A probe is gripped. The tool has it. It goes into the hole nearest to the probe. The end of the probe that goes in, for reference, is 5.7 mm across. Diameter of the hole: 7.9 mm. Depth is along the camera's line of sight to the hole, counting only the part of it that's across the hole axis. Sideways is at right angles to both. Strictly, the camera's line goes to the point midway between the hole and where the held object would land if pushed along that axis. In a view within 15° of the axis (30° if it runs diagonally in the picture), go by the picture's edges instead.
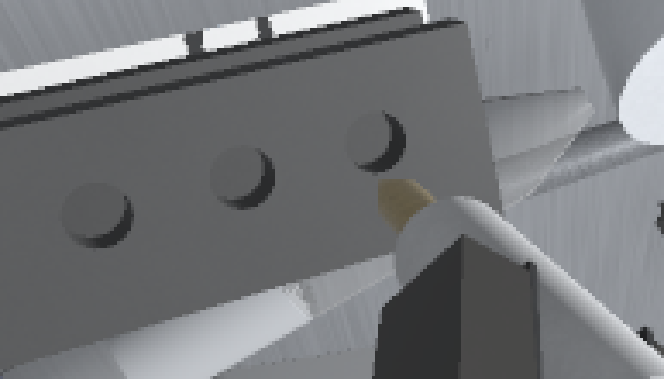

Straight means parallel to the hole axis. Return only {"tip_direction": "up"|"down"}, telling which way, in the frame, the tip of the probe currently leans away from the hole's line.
{"tip_direction": "up"}
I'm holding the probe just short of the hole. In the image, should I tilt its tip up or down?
Down
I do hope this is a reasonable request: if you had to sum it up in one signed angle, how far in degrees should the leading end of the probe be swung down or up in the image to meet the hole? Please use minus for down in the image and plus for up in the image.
-6°
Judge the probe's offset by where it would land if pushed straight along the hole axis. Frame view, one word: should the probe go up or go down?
up
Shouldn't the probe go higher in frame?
Yes
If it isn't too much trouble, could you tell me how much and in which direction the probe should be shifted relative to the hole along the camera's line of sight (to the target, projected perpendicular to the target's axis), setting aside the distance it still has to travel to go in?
1.2 mm away from the camera
